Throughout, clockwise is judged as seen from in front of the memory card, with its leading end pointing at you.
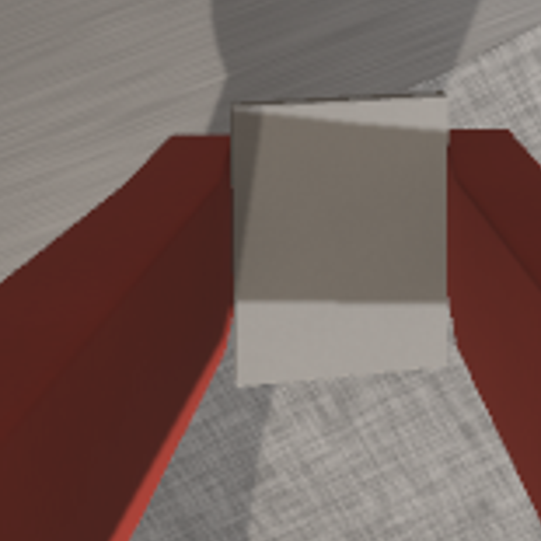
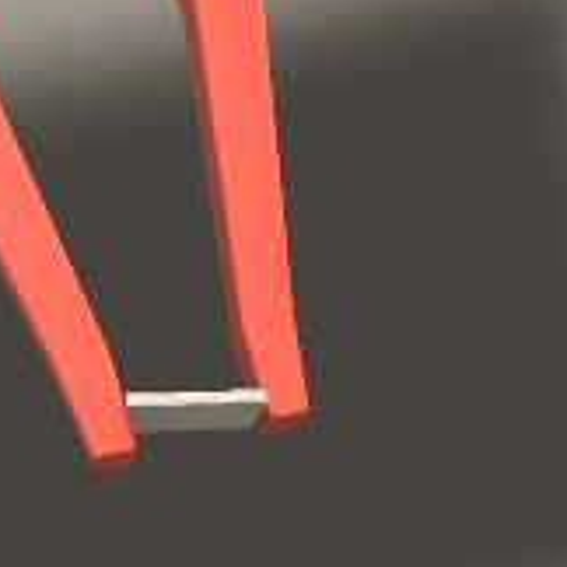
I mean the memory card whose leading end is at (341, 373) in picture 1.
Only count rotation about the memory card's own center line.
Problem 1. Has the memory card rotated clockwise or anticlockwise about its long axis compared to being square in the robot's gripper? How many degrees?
Clockwise, 10°

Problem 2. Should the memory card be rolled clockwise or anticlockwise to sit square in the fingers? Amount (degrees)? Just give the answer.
Anticlockwise, 10°
